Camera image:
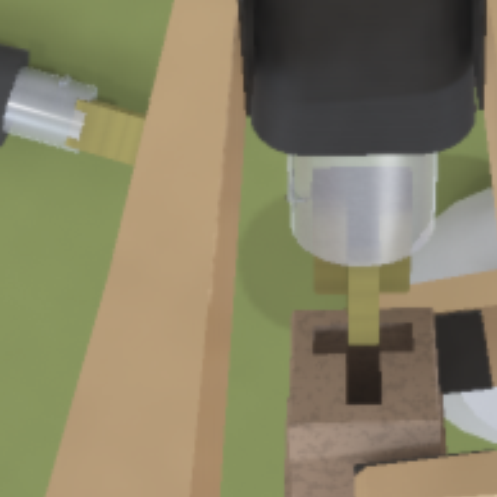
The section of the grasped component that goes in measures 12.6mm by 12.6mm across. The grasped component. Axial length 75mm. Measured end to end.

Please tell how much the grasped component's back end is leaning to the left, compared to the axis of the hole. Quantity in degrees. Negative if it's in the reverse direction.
-1
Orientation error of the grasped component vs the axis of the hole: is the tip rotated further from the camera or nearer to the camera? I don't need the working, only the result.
Further
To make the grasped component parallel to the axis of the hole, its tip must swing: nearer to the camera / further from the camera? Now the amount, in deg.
6 degrees nearer
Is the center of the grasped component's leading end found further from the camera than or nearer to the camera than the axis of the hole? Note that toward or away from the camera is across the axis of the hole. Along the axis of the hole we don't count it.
Further
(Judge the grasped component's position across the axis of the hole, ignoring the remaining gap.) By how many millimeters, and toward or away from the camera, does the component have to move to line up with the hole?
5.2 mm toward the camera.
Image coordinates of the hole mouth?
(363, 363)
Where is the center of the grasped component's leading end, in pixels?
(362, 305)
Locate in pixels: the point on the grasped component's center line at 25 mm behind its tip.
(362, 177)
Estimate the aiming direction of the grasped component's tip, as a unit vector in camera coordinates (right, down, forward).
[-0.01, 0.80, 0.60]
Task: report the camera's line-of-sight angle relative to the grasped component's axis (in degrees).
37
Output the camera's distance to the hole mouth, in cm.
22.1 cm
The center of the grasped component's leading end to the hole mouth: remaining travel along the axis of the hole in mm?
5.0 mm
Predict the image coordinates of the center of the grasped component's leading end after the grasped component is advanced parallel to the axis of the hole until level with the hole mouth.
(363, 332)
